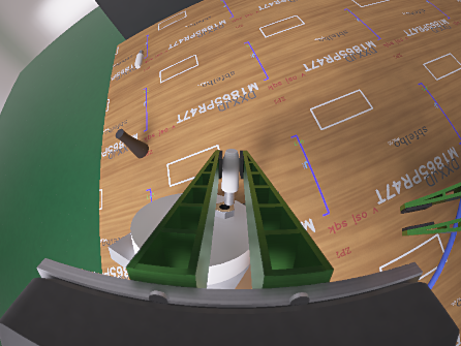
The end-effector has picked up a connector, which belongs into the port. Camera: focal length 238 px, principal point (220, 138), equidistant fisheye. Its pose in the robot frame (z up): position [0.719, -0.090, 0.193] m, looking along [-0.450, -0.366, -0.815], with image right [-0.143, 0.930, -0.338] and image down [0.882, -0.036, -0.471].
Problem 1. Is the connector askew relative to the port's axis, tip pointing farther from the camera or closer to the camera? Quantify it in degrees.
farther, 5 degrees

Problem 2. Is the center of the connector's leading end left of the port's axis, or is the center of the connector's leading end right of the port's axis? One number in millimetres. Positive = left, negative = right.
-4

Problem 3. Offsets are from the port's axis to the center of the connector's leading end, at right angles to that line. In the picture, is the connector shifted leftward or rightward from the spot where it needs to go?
It's shifted rightward.

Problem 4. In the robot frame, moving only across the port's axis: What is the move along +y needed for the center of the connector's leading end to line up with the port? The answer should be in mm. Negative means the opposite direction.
-3

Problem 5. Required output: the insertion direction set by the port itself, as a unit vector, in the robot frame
[0.74, -0.16, -0.65]

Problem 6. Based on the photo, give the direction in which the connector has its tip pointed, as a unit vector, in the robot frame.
[0.69, -0.18, -0.71]

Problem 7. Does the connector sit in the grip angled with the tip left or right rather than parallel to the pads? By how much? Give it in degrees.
left, 2 degrees
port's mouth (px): (224, 207)
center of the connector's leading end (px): (229, 203)
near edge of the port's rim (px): (224, 209)
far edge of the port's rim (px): (224, 204)
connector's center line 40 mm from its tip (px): (231, 156)
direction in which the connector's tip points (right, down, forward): [-0.02, 0.94, 0.33]
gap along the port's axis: 3 mm
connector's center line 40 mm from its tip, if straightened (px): (231, 155)
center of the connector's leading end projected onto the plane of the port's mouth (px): (229, 206)
